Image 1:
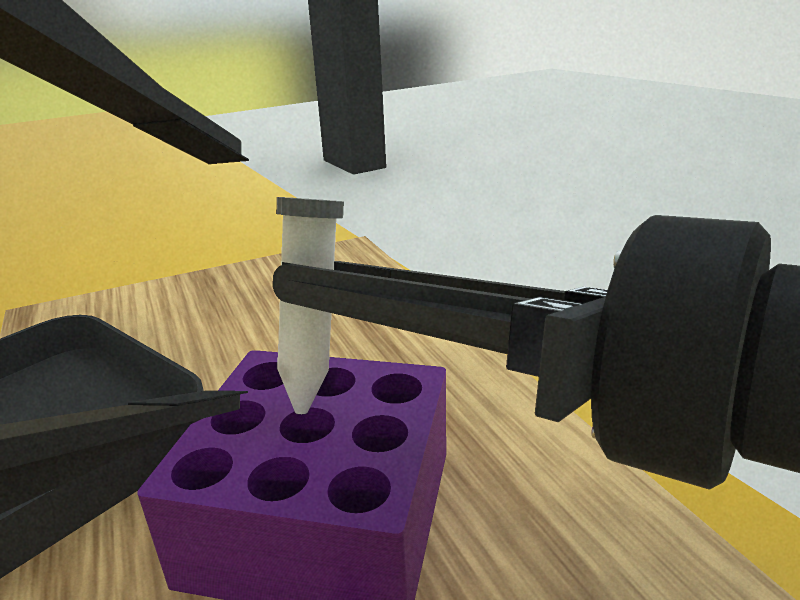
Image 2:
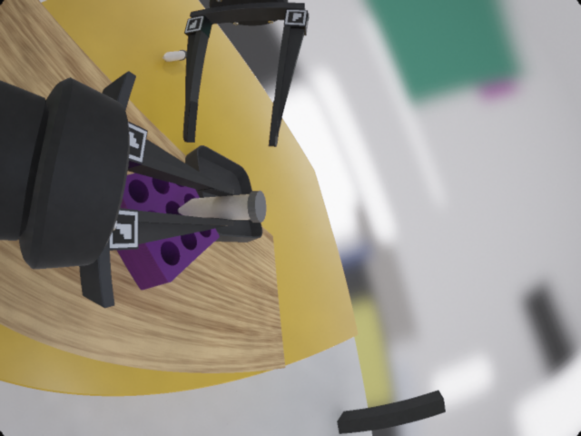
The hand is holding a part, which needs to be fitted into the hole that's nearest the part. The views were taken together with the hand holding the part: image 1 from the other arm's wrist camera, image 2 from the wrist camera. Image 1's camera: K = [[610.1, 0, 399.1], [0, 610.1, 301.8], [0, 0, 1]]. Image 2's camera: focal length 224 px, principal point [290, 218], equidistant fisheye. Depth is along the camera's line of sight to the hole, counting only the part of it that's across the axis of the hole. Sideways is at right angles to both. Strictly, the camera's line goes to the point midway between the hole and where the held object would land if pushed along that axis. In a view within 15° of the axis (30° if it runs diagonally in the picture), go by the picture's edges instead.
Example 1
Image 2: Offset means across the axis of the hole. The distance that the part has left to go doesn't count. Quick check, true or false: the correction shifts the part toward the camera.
True
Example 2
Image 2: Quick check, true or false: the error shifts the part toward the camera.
False
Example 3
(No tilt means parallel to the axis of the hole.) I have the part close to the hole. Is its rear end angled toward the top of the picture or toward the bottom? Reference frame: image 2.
Bottom
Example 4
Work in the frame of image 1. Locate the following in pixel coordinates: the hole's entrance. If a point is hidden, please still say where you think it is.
[307, 424]
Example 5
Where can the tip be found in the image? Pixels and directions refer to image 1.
[301, 412]
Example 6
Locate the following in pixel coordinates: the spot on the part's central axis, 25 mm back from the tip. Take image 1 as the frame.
[304, 350]
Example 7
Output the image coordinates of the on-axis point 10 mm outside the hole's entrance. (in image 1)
[304, 404]
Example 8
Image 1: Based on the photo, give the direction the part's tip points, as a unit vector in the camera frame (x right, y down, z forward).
[-0.07, 0.98, 0.17]
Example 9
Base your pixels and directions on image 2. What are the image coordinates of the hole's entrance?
[174, 211]
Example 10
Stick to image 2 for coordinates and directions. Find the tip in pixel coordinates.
[179, 210]
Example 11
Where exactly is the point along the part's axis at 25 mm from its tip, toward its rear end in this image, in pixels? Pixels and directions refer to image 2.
[200, 209]
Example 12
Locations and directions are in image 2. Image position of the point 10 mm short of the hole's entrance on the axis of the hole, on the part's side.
[181, 207]
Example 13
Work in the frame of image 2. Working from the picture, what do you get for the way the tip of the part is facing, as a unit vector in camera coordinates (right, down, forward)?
[-0.97, 0.02, 0.24]
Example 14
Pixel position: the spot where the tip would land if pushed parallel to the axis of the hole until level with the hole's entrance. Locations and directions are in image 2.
[176, 212]
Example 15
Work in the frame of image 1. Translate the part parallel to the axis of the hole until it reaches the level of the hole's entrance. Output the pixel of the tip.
[302, 421]
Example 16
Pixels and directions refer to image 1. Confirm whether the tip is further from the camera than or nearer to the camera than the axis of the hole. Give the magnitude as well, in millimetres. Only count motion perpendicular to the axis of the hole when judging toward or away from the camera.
2.6 mm further
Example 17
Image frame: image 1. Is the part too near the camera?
No
